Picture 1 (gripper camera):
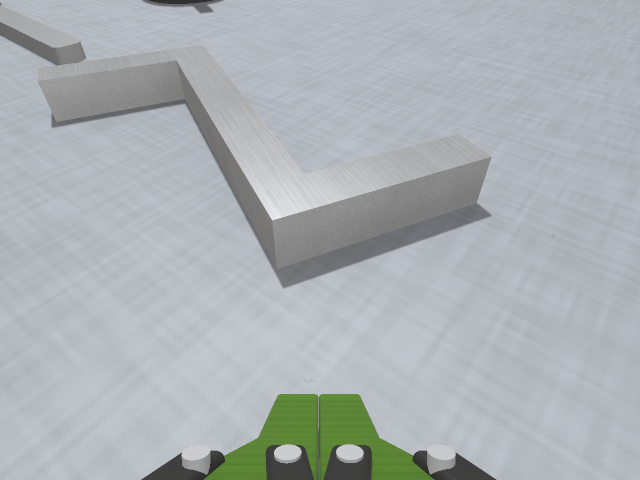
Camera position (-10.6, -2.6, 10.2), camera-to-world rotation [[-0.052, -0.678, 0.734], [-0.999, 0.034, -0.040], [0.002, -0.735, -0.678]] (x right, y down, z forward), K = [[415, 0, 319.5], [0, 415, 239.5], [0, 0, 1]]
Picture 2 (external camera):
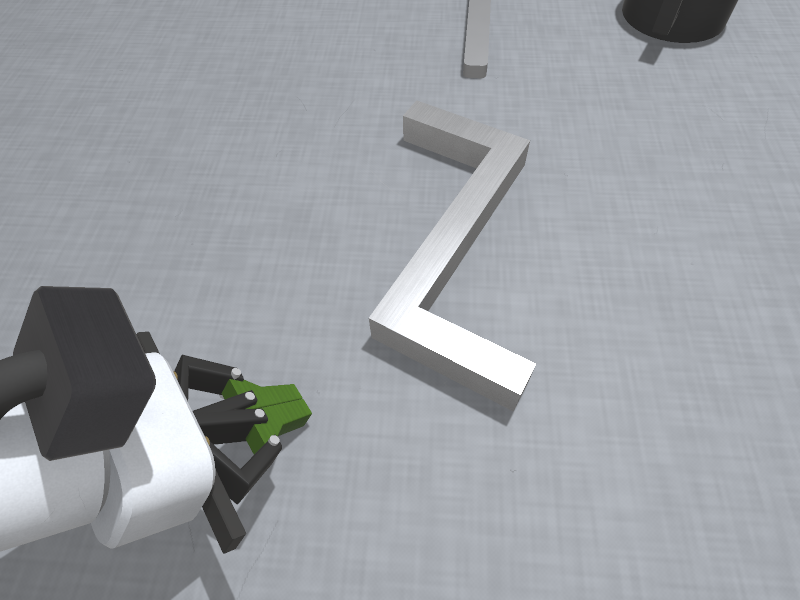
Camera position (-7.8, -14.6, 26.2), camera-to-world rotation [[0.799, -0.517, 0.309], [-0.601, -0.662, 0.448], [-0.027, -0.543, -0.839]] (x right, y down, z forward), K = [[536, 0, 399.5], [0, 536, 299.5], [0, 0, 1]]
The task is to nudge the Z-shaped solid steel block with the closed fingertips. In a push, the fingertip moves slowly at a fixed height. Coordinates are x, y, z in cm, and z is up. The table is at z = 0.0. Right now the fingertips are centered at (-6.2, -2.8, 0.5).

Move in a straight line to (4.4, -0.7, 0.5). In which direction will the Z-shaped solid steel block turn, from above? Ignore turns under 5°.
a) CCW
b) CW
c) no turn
c
